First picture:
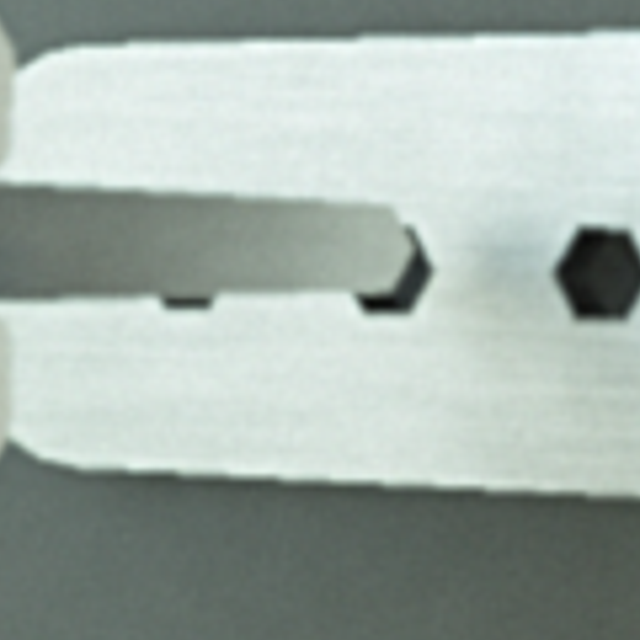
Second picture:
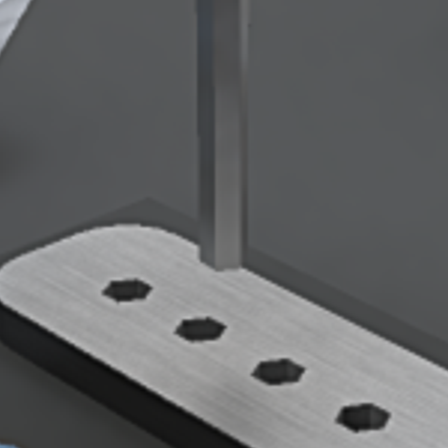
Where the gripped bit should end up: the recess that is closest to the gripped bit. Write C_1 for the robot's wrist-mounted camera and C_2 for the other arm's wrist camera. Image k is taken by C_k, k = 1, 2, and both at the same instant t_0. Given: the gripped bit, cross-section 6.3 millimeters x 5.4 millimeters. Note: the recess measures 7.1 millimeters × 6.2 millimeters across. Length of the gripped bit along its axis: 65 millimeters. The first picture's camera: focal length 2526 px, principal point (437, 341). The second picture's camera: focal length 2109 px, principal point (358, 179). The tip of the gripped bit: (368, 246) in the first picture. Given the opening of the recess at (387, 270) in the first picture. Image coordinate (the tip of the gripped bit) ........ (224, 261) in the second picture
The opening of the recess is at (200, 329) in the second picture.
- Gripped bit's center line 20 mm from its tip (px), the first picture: (235, 245)
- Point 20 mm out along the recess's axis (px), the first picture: (247, 264)
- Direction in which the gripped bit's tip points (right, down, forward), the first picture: [0.34, -0.03, 0.94]
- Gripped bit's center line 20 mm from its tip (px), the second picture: (223, 119)
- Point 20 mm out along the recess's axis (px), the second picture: (195, 189)
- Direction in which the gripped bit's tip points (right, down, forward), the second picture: [-0.03, 0.88, 0.48]
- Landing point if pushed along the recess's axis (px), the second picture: (226, 336)
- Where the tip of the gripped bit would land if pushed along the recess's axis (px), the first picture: (437, 251)
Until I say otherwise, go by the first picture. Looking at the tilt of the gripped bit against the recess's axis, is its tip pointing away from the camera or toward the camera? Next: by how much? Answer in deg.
3° away
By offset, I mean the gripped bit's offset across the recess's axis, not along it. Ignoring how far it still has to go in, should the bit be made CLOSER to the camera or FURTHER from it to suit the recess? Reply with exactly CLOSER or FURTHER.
FURTHER
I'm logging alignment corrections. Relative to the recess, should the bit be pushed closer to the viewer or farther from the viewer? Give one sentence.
It should be pushed farther from the viewer.
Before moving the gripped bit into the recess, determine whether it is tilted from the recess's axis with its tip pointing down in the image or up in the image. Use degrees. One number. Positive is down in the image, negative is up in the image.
-1
